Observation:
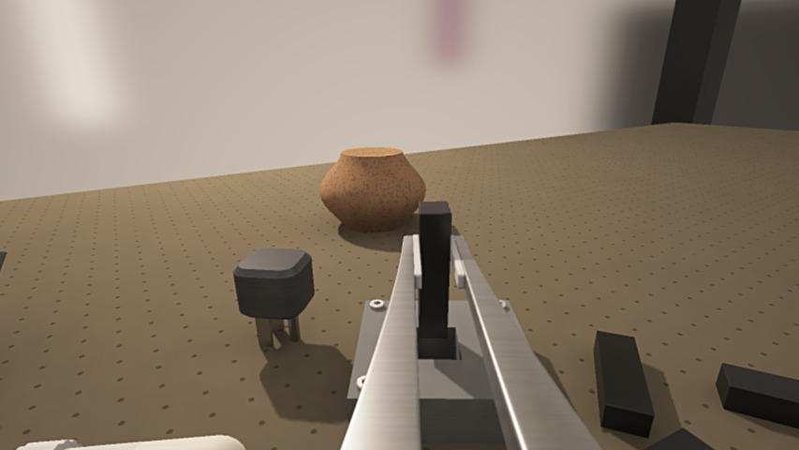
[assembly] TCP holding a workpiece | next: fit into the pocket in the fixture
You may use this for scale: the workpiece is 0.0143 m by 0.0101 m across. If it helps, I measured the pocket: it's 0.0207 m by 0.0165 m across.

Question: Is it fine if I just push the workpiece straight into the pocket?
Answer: Yes. It's lined up and straight, so push it straight in.

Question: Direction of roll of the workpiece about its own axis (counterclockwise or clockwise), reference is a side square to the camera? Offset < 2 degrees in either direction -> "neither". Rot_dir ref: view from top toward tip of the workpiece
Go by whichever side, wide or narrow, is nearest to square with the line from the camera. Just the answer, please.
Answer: Counterclockwise
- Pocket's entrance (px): (436, 342)
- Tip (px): (431, 327)
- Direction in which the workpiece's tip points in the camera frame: [0.01, 0.94, 0.35]
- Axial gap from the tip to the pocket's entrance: 6.7 mm
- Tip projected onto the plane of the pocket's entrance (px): (431, 342)
